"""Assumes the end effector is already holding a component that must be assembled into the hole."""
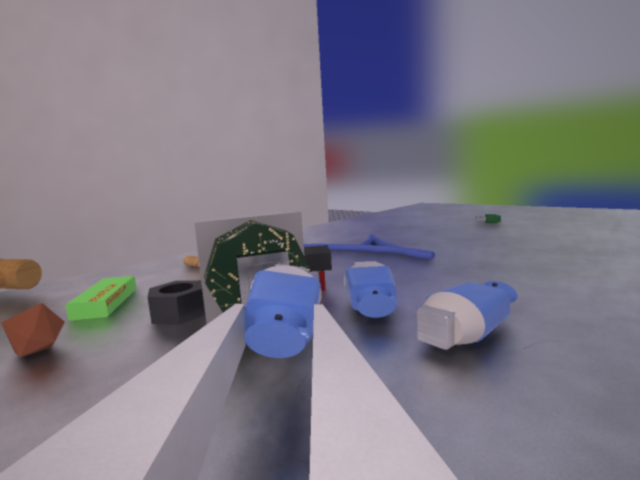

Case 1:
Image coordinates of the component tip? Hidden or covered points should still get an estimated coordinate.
(288, 280)
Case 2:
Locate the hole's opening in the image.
(265, 279)
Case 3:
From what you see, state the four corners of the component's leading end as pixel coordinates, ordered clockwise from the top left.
(275, 263), (306, 268), (301, 297), (271, 292)
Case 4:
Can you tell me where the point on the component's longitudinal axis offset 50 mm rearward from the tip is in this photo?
(278, 322)
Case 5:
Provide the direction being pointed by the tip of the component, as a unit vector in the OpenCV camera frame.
[-0.01, -0.20, 0.98]
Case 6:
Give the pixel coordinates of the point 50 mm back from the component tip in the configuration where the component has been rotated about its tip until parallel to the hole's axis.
(322, 316)
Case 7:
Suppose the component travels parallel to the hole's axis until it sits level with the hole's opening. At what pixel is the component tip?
(281, 272)
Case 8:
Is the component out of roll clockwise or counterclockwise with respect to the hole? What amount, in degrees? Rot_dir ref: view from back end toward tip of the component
clockwise, 12 deg
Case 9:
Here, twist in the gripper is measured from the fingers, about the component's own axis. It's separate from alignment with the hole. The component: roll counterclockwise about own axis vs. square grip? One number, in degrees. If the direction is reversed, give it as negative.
-8
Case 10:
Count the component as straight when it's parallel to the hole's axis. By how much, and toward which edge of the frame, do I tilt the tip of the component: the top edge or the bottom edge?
2° toward the bottom edge
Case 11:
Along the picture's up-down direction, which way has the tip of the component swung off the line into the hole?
Upward
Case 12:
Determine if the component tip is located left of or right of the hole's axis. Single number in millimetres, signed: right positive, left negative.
+8.5
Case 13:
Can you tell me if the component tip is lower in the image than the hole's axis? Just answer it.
no
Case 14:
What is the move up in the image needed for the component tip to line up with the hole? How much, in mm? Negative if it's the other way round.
-3.0
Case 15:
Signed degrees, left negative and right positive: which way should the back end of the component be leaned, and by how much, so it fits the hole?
+18°
